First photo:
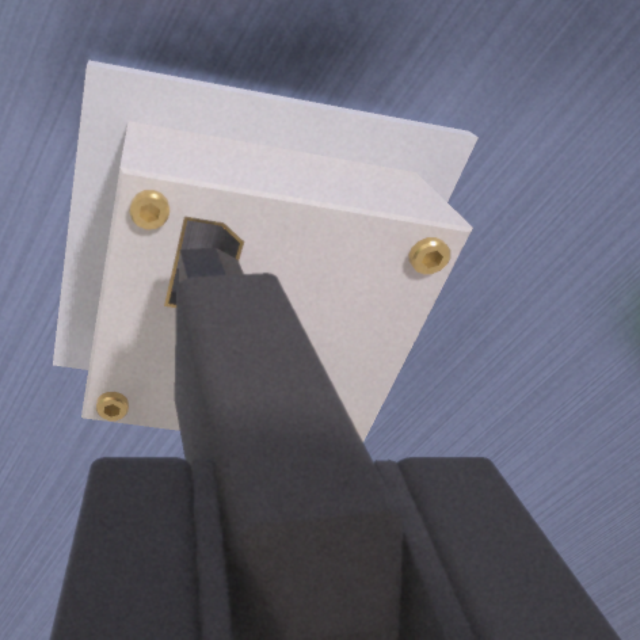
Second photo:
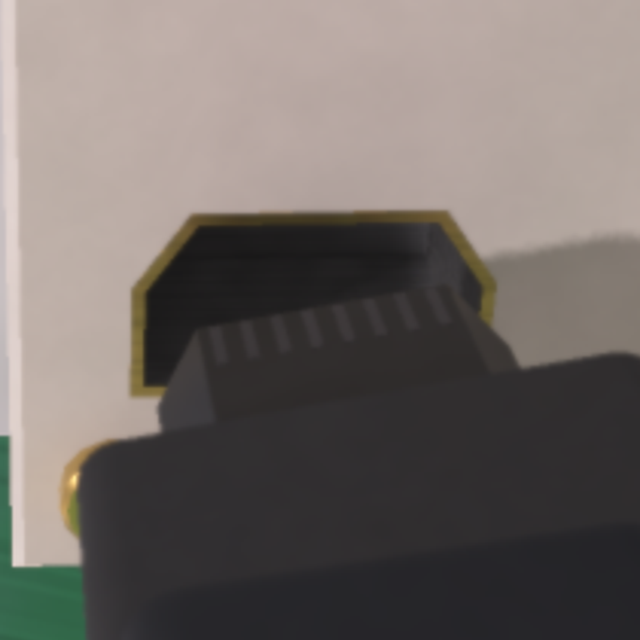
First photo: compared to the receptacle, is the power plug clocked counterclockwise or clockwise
counterclockwise
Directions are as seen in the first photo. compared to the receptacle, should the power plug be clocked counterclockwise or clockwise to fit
clockwise
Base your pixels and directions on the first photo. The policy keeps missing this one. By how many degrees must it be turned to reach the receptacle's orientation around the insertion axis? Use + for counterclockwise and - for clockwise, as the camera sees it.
-10°
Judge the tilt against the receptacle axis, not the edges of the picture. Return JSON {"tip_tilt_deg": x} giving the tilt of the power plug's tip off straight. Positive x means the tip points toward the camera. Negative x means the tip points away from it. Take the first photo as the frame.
{"tip_tilt_deg": 2}
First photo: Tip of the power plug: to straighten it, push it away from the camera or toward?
Away
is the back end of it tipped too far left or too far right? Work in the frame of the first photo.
right
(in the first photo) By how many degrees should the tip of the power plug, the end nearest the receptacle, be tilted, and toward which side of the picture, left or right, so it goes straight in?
6° to the right
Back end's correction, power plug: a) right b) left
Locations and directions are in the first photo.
b
